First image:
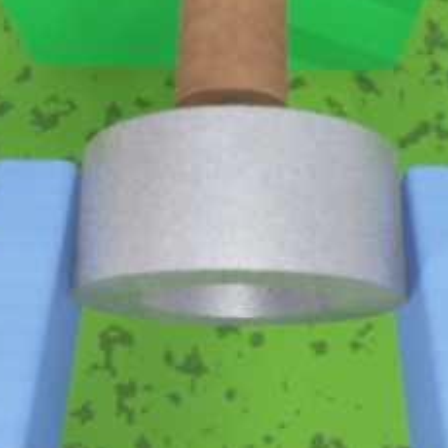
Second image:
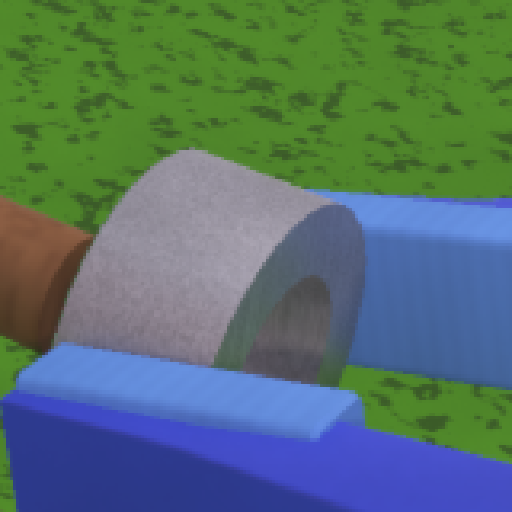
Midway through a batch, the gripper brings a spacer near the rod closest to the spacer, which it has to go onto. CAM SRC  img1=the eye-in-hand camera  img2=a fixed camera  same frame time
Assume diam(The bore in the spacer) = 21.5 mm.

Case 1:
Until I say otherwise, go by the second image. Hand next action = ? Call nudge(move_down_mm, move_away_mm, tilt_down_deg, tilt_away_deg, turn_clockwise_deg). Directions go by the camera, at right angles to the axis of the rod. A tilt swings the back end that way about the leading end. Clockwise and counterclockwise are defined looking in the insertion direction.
nudge(1.5, -0.6, 0, 0, 0)

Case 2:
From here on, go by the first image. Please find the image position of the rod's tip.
(231, 111)

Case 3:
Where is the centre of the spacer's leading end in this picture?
(241, 162)

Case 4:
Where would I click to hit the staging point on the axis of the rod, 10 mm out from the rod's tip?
(229, 189)

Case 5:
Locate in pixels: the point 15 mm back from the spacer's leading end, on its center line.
(238, 291)

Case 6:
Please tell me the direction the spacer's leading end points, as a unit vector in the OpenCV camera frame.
[0.01, -0.89, 0.45]

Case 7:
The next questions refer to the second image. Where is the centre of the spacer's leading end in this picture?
(139, 312)

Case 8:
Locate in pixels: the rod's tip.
(74, 298)

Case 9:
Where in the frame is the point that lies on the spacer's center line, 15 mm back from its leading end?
(269, 370)

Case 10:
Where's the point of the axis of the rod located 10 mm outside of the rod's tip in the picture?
(156, 335)

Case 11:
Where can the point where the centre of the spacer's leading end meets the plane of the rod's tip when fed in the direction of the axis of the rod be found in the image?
(82, 286)

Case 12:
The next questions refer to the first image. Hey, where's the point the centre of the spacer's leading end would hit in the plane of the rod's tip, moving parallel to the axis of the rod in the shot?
(242, 108)
